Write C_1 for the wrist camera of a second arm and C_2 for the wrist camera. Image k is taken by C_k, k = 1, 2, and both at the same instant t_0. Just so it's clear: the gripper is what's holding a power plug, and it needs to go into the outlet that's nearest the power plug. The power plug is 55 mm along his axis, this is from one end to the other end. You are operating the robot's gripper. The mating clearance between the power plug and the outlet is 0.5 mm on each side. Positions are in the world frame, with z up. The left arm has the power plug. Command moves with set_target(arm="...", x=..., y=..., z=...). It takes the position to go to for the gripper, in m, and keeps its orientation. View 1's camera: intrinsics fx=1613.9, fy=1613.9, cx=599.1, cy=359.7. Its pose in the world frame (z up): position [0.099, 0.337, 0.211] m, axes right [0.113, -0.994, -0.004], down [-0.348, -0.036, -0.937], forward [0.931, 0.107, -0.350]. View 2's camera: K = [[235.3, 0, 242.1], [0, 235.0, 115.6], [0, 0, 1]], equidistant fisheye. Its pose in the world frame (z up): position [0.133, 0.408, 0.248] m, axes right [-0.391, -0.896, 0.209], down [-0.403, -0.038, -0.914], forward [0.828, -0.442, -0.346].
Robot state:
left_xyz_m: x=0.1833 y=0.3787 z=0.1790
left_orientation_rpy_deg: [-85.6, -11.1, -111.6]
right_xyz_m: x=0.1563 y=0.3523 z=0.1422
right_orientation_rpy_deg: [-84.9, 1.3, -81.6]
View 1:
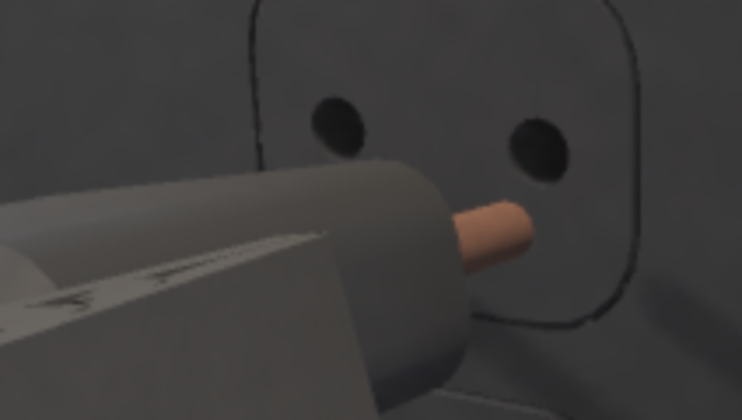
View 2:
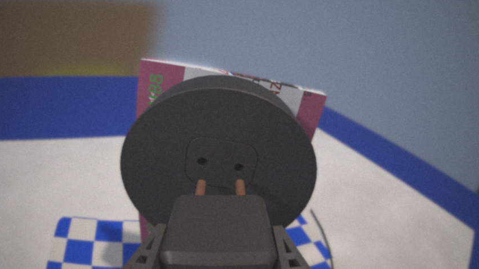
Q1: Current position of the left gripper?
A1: x=0.1833 y=0.3787 z=0.1790
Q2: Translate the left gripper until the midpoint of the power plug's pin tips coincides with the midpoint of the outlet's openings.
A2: set_target(arm="left", x=0.1897, y=0.3776, z=0.1853)
